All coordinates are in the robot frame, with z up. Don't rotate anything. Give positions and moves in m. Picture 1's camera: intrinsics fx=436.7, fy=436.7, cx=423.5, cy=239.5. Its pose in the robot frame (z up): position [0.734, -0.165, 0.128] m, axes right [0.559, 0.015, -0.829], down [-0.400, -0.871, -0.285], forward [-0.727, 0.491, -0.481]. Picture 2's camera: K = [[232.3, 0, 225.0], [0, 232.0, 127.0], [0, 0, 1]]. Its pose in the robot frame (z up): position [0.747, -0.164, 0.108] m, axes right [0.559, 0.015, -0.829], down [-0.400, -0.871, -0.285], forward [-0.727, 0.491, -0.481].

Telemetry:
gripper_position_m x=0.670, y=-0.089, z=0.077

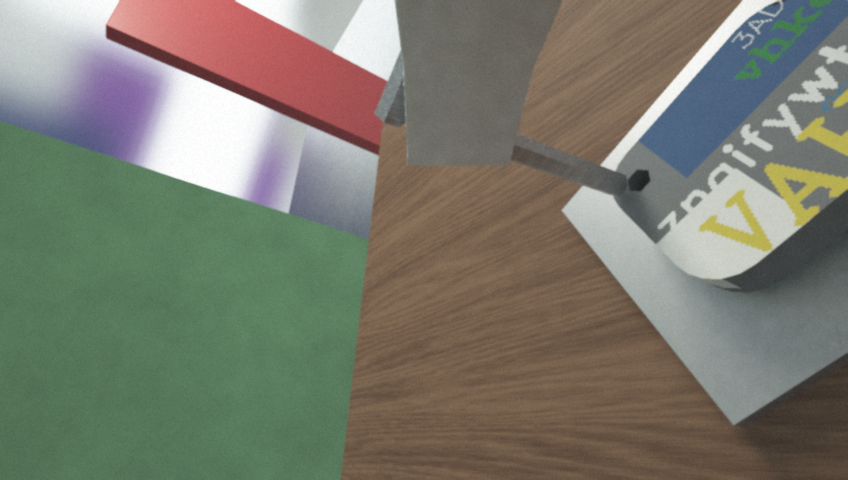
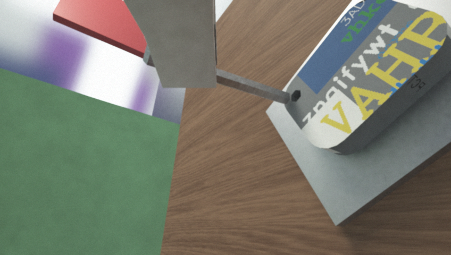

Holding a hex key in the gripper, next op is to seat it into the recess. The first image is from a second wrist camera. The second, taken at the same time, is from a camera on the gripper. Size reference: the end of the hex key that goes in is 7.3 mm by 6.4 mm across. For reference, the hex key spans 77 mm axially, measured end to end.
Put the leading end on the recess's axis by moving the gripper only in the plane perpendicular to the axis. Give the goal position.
x=0.675, y=-0.089, z=0.077

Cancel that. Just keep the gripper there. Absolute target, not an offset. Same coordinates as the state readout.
x=0.670, y=-0.089, z=0.077
